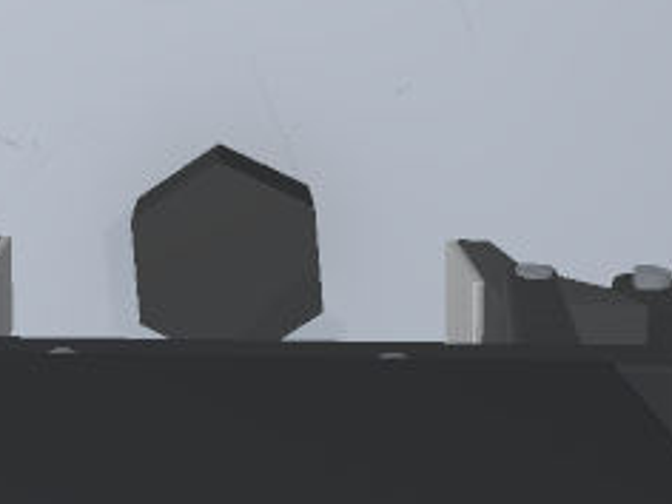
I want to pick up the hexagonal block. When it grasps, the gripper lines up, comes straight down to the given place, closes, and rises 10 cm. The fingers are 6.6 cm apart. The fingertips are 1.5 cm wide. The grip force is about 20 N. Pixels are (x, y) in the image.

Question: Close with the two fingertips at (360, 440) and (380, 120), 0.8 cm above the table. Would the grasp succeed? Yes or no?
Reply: No
